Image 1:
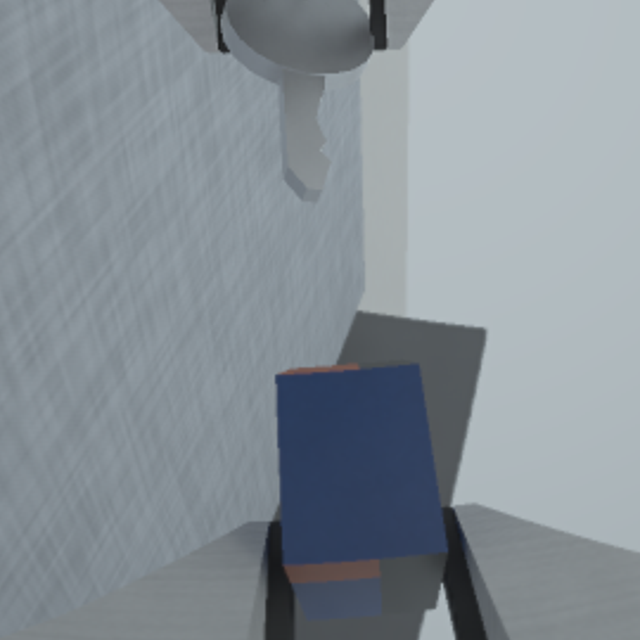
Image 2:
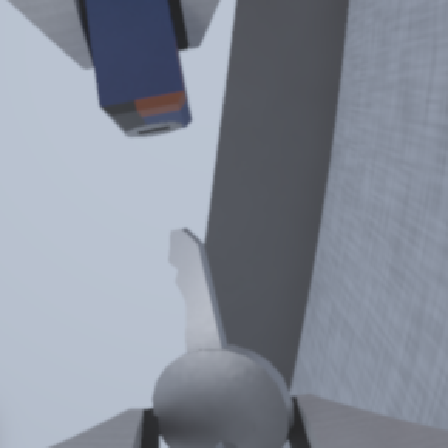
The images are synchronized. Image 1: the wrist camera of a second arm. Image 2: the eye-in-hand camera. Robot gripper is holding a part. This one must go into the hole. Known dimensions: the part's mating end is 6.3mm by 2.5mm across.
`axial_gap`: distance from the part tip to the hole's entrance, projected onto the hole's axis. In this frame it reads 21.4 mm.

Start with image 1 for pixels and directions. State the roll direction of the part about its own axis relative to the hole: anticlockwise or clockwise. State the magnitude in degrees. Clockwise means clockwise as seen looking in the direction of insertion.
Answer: 20 degrees anticlockwise

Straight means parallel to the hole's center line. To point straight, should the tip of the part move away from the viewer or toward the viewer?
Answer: toward

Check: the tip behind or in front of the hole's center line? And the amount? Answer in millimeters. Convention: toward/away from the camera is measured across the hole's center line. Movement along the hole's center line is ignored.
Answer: 22.2 mm in front

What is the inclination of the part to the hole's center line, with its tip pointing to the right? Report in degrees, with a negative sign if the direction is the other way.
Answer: 1

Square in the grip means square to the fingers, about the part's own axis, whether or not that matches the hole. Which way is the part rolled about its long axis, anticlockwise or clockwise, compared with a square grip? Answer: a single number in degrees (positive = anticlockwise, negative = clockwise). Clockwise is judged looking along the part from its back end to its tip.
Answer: 22
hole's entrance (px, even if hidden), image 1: (358, 434)
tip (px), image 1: (312, 195)
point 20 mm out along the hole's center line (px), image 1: (345, 304)
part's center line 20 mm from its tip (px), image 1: (302, 79)
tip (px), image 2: (179, 229)
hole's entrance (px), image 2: (153, 130)
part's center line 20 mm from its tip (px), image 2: (206, 349)
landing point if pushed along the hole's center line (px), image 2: (155, 102)
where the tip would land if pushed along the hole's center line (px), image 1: (322, 350)
